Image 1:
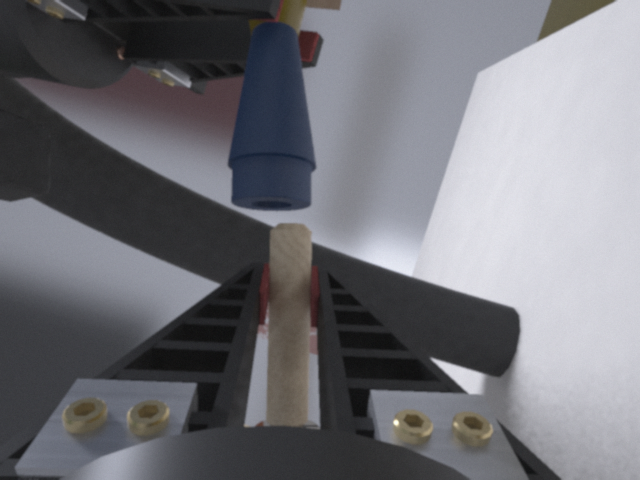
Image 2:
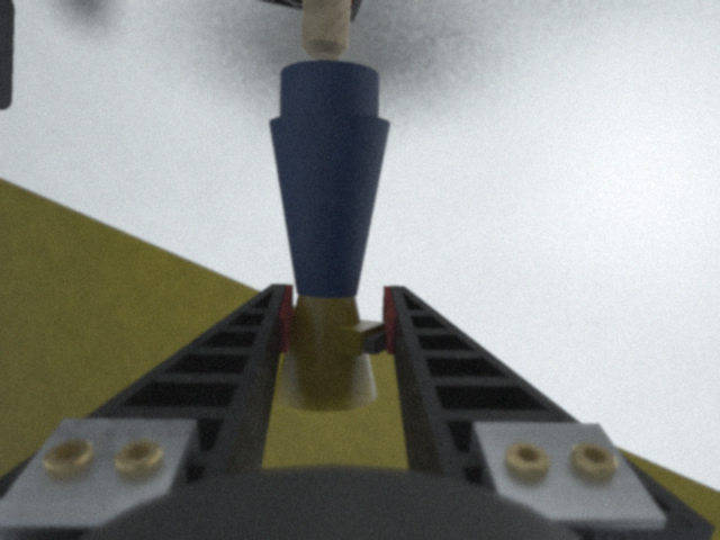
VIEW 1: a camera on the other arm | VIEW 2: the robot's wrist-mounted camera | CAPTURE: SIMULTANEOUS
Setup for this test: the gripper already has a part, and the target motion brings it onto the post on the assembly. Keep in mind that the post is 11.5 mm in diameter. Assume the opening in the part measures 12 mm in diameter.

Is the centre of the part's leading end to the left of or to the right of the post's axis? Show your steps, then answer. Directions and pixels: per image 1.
Leading end at (271, 204), post at (291, 224)
Gap along the axis ≈ 6.0 mm
Pushed straight on, it lands at (271, 225)
Its miss has a component of 20.3 px to the left
Scale that way ≈ 3.52 px/mm
Offset = 20.3 / 3.52 = 5.8 mm
So: left
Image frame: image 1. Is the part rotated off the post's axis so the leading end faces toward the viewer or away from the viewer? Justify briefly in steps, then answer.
Leading end at (271, 204)
50 mm back along its center line: (274, 39)
If it were straight, that would be at (275, 35)
The difference has a component of 3.8 px away from the viewer
At about 1.64 px/mm, that's 3.8 / 1.64 = 2.3 mm
Its tail end leans asin(2.3 / 50) = 3° that way, so its leading end points toward the viewer
So: toward
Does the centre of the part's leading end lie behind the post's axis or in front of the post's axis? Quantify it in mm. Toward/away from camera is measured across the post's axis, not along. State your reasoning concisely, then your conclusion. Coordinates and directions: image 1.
Image 1: leading end at (271, 204), post at (291, 224)
Image 2: leading end at (330, 74), post at (324, 56)
Let g be the gap along the axis, d the offset away from image 1's camera, and s the offset to the right in image 1
s ≈ -5.7 mm
In image 1 it looks 5.5 mm out along the axis: 1.0 g - 0.09 d = 5.5
In image 2 it looks 1.6 mm across the axis (right is positive): 0.88 d + 0.48 s = 1.6
Solving: g = 5.9 mm, d = 4.9 mm
So: behind, 4.9 mm
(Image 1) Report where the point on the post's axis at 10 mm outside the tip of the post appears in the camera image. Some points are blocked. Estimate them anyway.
(292, 188)
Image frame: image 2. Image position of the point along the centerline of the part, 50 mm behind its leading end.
(326, 288)
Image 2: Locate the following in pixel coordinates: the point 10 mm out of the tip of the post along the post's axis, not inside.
(321, 98)
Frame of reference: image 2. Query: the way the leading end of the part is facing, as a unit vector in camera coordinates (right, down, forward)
[0.02, -0.99, -0.10]
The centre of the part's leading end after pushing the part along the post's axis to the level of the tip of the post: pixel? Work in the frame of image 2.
(331, 47)
